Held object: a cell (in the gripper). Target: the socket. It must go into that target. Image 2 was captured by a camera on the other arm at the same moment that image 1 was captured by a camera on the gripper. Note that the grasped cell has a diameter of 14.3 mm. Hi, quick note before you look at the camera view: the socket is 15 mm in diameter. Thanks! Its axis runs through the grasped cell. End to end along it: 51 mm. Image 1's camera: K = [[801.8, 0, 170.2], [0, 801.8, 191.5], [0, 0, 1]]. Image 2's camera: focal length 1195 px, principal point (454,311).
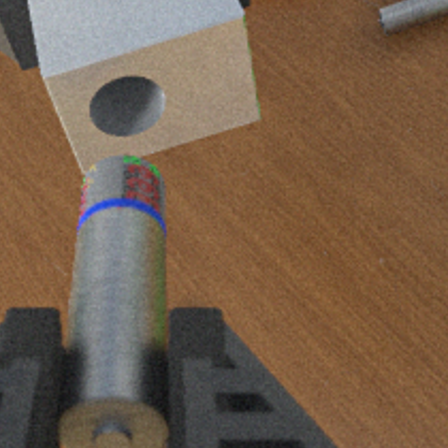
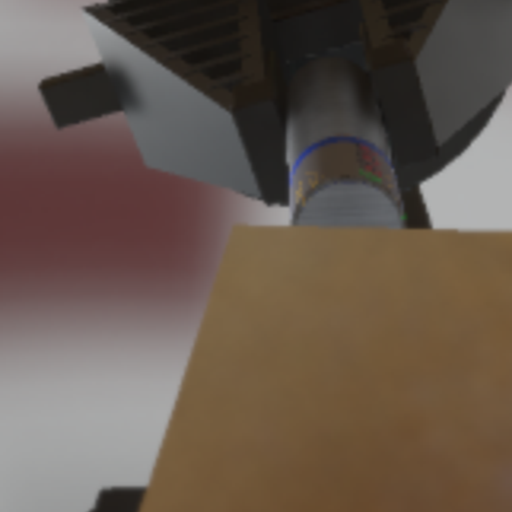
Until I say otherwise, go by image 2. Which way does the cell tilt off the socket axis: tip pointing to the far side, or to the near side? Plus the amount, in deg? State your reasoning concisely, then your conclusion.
Tip at (349,230)
50 mm back along its center line: (331,99)
If it were straight, that would be at (383,48)
The difference has a component of 55.1 px to the far side
At about 5.66 px/mm, that's 55.1 / 5.66 = 9.7 mm
Its rear end leans asin(9.7 / 50) = 11° that way, so its tip points to the near side
So: near side, 11°
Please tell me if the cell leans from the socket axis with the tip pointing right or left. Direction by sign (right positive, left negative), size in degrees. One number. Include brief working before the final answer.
Tip at (349,230)
50 mm back along its center line: (331,99)
If it were straight, that would be at (383,48)
The difference has a component of 44.0 px left
At about 6.35 px/mm, that's 44.0 / 6.35 = 6.9 mm
Its rear end leans asin(6.9 / 50) = 8° that way, so its tip points right
So: 8
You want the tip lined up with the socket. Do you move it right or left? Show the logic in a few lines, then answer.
Tip at (349,230), socket at (367,333)
Gap along the axis ≈ 21.1 mm
Pushed straight in, it lands at (328,339)
Its miss has a component of 38.1 px left
Scale that way ≈ 9.14 px/mm
Offset = 38.1 / 9.14 = 4.2 mm
So: right
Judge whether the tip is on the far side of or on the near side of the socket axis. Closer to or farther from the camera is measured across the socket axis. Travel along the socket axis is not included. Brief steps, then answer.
Tip at (349,230), socket at (367,333)
Gap along the axis ≈ 21.1 mm
Pushed straight in, it lands at (328,339)
Its miss has a component of 12.6 px to the far side
Scale that way ≈ 6.95 px/mm
Offset = 12.6 / 6.95 = 1.8 mm
So: far side
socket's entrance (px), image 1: (127,107)
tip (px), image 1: (124,186)
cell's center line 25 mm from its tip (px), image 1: (119,290)
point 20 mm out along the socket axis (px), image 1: (148,178)
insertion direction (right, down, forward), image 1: [-0.22, -0.70, 0.68]
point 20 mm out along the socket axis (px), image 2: (383,229)
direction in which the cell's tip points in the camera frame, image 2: [0.13, 0.48, -0.87]
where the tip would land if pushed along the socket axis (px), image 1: (104,110)
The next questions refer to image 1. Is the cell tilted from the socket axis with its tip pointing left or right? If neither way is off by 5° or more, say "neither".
right
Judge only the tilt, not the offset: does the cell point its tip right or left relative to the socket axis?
right
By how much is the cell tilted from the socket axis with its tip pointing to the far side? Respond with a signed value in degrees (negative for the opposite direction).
9
